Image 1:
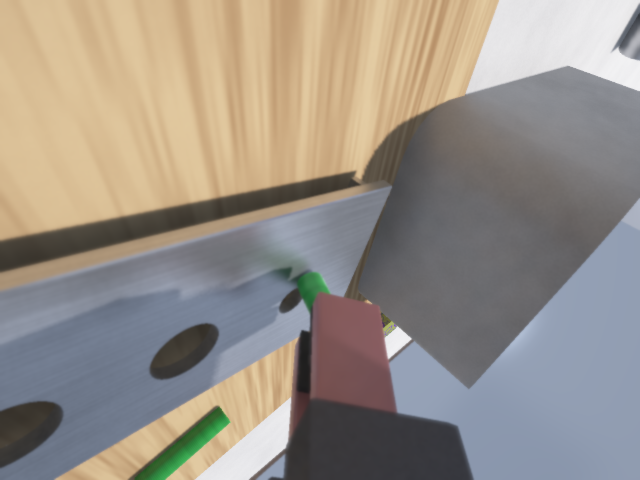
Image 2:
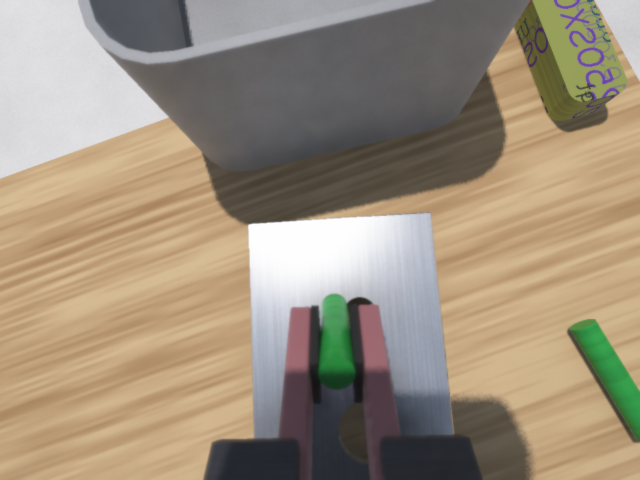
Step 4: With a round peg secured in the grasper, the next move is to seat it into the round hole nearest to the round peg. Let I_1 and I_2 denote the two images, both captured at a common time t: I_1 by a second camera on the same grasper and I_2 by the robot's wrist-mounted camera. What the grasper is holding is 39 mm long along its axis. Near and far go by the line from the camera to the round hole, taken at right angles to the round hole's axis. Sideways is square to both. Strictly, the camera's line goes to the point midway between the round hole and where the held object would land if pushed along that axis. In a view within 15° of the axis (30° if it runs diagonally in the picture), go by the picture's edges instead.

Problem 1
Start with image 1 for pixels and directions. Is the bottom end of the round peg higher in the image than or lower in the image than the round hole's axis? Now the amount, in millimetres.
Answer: Higher, 8 mm
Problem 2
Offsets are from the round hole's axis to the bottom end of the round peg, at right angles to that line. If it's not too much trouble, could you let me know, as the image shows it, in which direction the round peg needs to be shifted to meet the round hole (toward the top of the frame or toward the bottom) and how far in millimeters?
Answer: Toward the bottom of the frame, 8 mm
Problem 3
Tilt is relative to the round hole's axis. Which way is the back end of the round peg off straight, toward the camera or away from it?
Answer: Toward the camera, by 15°.
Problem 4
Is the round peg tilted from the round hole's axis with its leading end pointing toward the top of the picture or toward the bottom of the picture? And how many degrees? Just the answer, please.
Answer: Up, 17°
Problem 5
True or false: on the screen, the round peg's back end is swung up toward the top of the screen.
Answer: False
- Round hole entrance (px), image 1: (292, 300)
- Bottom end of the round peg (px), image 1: (309, 281)
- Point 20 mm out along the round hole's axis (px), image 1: (336, 344)
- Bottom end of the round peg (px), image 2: (334, 305)
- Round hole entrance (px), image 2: (360, 313)
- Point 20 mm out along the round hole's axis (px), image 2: (363, 316)
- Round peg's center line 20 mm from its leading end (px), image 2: (335, 334)
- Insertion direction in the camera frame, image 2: [0.06, 0.16, 0.99]
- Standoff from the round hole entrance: 2 mm
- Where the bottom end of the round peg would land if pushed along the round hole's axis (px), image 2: (334, 305)
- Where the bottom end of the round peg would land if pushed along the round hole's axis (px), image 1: (306, 278)
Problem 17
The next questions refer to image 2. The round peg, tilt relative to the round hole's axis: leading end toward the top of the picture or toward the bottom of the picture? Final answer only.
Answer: Up
